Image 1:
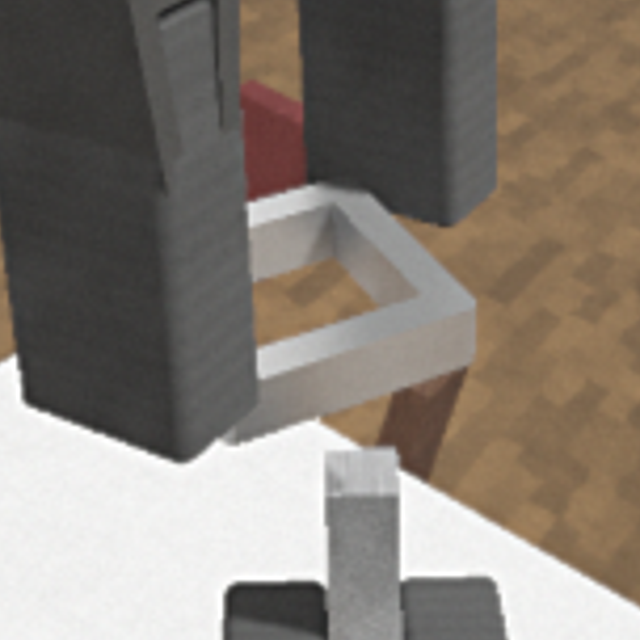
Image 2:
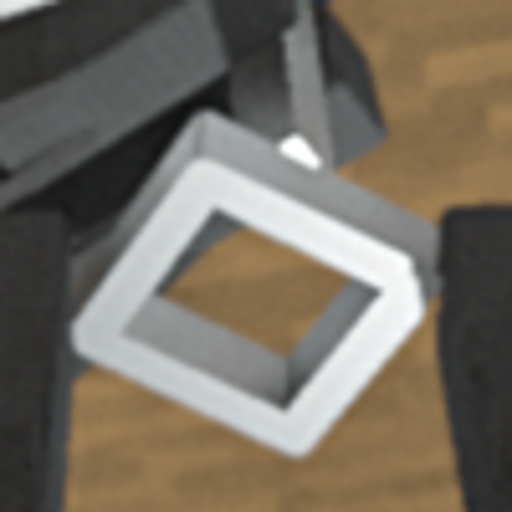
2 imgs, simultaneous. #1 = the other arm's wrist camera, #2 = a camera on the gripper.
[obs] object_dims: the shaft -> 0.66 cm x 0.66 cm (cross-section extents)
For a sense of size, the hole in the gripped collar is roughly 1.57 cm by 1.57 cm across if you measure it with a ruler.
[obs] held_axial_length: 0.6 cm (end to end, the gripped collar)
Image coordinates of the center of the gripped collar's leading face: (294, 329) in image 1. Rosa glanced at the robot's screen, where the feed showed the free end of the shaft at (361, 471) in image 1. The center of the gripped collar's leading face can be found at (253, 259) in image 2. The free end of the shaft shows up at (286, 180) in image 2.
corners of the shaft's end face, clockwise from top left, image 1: (323, 450), (396, 448), (400, 494), (324, 496)
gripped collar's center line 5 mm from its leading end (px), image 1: (293, 280)
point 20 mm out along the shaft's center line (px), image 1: (358, 273)
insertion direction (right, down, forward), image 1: [0.02, 0.93, 0.36]
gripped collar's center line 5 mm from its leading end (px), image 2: (251, 304)
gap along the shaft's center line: 0.0154 m
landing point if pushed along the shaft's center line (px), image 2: (244, 144)
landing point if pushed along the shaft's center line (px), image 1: (299, 479)
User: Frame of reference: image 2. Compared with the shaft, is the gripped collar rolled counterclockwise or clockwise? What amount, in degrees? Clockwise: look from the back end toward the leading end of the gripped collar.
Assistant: counterclockwise, 26°
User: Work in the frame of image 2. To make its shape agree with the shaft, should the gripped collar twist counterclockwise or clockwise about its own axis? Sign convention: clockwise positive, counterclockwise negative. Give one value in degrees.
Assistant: 26
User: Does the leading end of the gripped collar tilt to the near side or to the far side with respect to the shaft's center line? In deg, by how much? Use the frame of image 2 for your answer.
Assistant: near side, 3°
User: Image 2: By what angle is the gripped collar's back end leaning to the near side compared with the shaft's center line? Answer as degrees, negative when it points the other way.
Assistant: -3
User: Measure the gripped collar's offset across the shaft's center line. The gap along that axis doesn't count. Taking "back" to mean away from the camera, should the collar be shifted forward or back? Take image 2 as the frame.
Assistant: back
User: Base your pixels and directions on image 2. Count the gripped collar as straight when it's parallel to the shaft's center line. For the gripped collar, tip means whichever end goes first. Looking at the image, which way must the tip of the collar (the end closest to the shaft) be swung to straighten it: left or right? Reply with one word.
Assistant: left
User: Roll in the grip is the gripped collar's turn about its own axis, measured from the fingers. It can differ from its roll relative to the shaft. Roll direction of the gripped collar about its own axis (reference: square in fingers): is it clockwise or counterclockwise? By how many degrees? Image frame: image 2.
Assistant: clockwise, 31°
